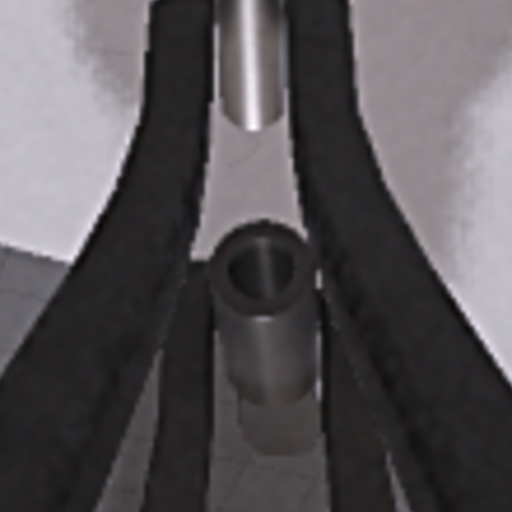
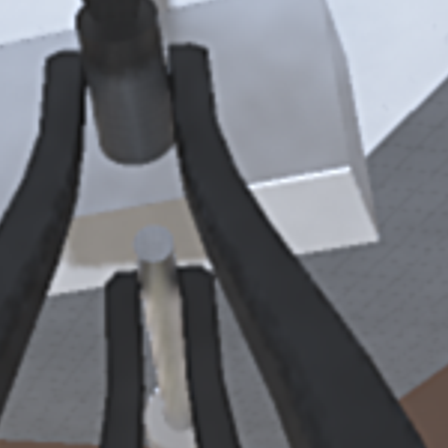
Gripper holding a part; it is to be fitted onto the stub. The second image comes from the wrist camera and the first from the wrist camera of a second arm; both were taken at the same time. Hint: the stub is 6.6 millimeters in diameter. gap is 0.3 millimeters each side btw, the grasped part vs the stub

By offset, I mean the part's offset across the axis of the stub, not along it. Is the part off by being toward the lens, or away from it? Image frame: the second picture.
Away from the lens, 1.3 mm.

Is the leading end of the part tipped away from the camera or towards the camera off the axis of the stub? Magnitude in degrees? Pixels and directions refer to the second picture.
Towards, 11.4°
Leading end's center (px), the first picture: (261, 268)
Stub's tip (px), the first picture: (254, 103)
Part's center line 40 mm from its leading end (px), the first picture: (281, 418)
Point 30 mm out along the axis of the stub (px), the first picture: (262, 297)
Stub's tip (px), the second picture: (153, 243)
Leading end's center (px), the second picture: (138, 138)
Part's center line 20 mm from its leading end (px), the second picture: (118, 31)
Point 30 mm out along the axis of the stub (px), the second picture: (136, 133)
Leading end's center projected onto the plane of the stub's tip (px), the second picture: (153, 235)
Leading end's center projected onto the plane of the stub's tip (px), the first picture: (253, 93)

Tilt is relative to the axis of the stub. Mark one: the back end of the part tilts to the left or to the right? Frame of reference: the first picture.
right

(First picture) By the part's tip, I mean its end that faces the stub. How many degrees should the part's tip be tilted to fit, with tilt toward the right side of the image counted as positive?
2.4°

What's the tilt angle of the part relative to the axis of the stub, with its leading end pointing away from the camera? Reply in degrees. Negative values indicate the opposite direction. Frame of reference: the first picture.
-11.2

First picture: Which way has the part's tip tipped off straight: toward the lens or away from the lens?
Toward the lens, by 11.2°.
